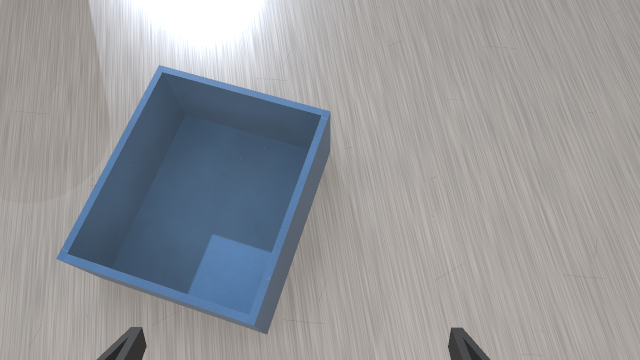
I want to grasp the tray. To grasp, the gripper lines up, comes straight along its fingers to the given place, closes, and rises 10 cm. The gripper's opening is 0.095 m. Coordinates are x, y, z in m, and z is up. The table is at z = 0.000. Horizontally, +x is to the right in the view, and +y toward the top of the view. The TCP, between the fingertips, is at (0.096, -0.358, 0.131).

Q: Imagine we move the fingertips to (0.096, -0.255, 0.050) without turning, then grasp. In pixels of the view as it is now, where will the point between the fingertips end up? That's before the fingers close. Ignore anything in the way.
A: (308, 150)

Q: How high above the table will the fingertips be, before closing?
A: 0.050 m

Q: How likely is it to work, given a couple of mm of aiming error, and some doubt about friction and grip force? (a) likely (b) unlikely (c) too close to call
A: c
